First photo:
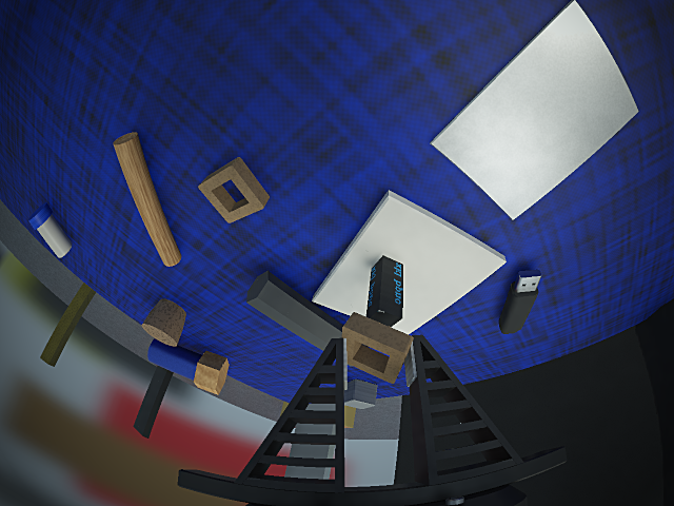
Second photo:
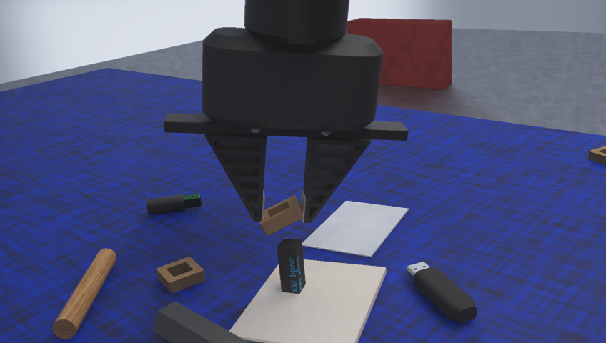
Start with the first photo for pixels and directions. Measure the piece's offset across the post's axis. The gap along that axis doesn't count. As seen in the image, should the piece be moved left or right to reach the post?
Right

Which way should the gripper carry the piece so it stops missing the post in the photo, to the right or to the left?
It should carry it to the right.

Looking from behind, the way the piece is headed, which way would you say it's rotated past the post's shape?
Counterclockwise.

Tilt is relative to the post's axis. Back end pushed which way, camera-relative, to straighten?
Away from the camera.

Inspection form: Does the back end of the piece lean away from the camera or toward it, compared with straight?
The back end leans 9° toward the camera.

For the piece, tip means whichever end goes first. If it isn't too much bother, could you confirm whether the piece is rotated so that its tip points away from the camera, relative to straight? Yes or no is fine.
Yes

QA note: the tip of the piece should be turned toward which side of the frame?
Left

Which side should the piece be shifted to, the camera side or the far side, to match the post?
The far side, 4 mm.

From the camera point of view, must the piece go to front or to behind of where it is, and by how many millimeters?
To behind, 4 mm

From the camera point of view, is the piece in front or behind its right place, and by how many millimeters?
In front, 4 mm
